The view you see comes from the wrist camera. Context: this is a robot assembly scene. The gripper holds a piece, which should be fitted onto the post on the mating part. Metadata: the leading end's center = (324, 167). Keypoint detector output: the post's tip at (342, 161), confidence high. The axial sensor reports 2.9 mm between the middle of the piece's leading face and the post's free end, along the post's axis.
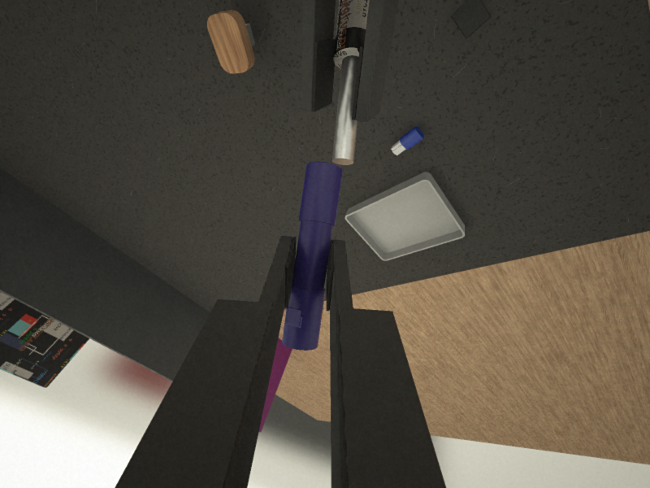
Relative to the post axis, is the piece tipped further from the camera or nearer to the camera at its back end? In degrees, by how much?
nearer, 1°
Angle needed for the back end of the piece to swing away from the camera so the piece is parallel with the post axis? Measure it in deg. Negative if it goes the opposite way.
+1
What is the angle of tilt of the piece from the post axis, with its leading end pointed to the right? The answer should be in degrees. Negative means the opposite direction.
+2
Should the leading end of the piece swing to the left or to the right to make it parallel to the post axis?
left
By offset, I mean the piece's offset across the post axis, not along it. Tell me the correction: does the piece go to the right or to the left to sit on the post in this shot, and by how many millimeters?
To the right, 7.5 millimeters
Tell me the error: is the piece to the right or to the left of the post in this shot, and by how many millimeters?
To the left, 7.5 millimeters
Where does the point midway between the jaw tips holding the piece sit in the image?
(311, 256)
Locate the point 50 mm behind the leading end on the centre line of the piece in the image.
(308, 282)
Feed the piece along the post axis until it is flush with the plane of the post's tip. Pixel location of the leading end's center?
(325, 160)
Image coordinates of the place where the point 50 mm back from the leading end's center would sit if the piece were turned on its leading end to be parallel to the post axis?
(312, 282)
